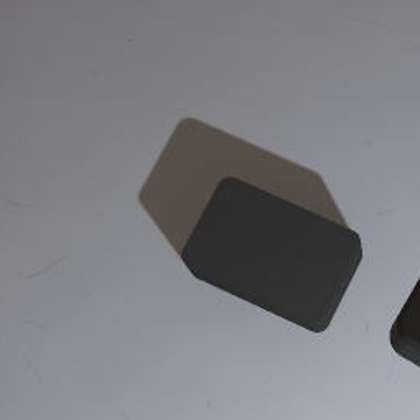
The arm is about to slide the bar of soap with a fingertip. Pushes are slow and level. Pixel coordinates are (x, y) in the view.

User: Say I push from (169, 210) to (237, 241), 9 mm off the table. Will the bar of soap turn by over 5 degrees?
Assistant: No.
